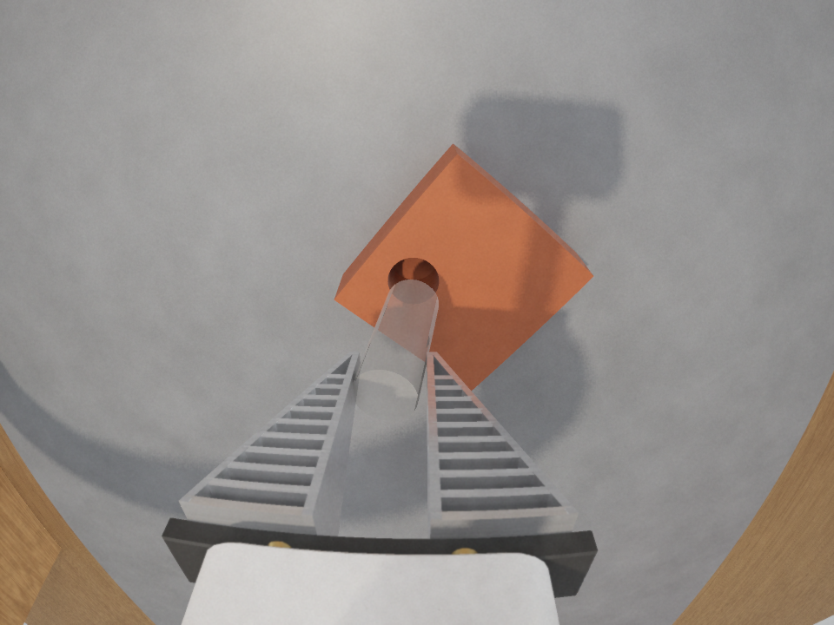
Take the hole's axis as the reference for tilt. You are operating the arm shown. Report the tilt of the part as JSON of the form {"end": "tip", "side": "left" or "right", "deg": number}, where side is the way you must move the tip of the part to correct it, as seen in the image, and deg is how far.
{"end": "tip", "side": "left", "deg": 8}

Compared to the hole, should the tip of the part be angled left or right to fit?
Left.

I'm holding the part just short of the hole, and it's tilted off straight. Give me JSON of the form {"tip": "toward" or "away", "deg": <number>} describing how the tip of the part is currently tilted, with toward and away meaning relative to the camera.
{"tip": "toward", "deg": 3}

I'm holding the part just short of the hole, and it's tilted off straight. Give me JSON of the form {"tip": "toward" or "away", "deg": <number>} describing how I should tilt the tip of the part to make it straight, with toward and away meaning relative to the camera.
{"tip": "away", "deg": 3}

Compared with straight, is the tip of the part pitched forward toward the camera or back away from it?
The tip is pitched forward toward the camera.
